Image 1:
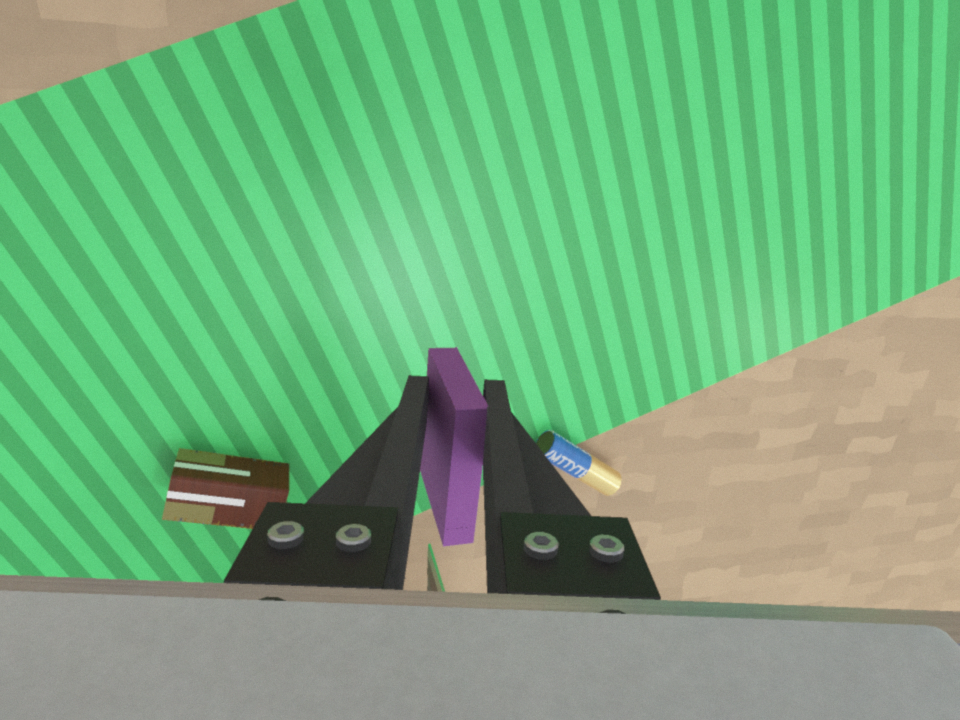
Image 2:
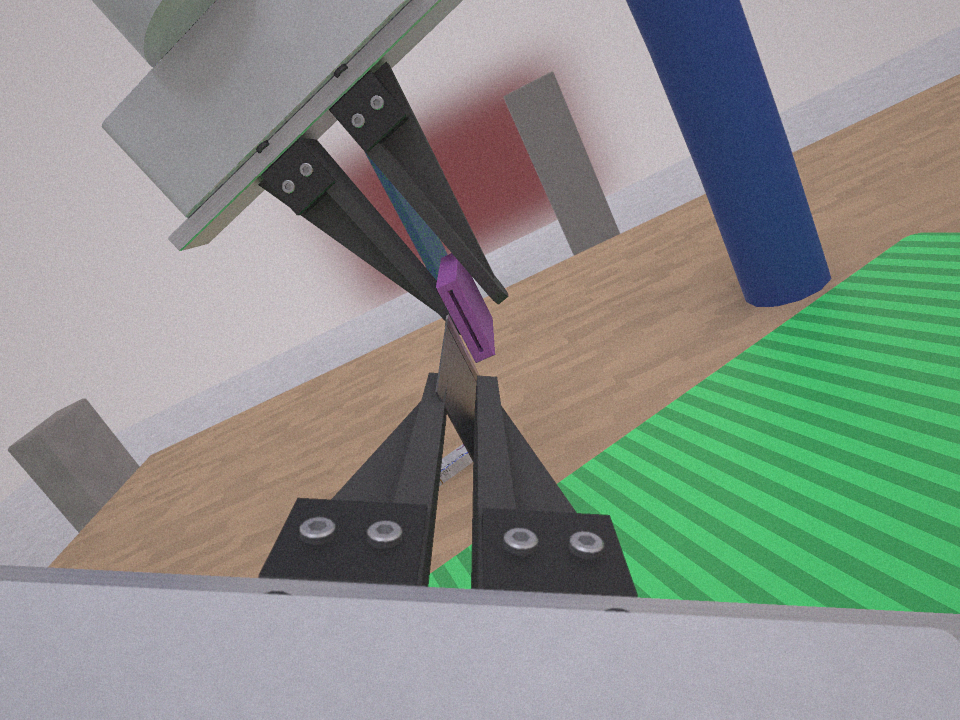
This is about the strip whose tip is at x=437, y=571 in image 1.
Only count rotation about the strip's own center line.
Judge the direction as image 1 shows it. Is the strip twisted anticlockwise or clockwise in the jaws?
clockwise
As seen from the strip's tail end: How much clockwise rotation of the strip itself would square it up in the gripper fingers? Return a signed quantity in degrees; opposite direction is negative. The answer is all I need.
+29.4
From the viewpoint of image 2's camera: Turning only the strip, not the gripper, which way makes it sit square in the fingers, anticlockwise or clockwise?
clockwise
